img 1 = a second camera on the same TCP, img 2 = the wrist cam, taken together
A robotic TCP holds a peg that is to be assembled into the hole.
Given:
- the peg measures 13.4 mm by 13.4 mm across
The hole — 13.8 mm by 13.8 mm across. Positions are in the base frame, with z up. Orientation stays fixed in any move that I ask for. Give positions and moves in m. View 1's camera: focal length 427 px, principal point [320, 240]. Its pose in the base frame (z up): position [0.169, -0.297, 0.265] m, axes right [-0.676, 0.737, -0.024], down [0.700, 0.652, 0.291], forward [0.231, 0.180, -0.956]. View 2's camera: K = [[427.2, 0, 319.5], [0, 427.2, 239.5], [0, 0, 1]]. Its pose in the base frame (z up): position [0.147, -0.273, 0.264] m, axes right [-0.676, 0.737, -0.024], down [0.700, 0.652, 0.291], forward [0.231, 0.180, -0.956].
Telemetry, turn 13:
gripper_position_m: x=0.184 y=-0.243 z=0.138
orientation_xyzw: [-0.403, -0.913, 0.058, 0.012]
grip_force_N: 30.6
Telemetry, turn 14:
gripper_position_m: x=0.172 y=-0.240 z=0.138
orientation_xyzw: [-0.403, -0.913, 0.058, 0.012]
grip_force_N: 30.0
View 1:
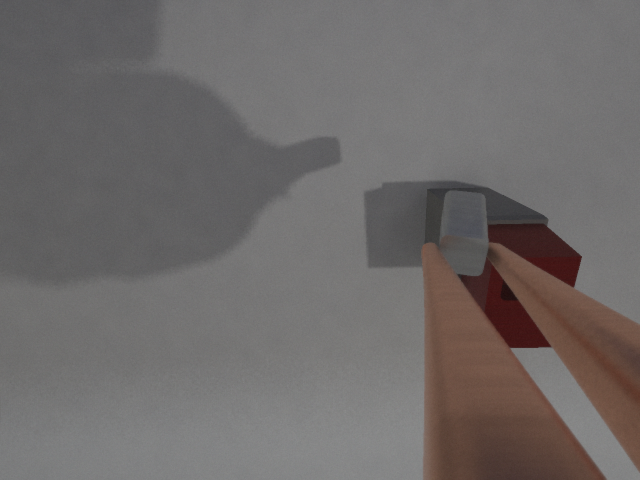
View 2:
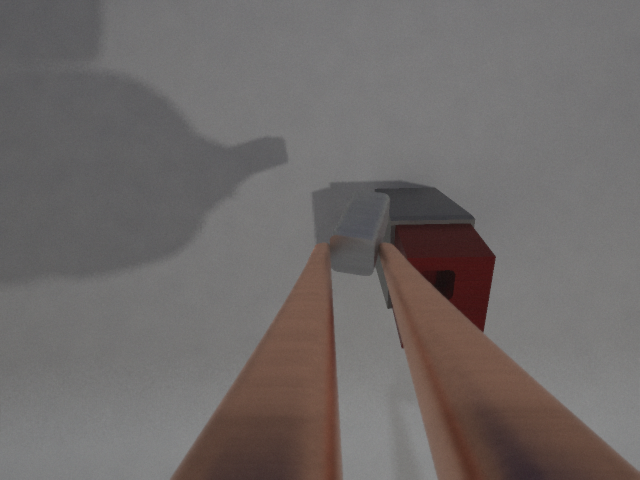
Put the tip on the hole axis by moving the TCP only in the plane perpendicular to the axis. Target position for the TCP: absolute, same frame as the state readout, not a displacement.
x=0.178 y=-0.197 z=0.133
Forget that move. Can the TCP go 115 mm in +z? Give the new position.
x=0.172 y=-0.240 z=0.253
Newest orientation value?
[-0.403, -0.913, 0.058, 0.012]
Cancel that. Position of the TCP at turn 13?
x=0.184 y=-0.243 z=0.138
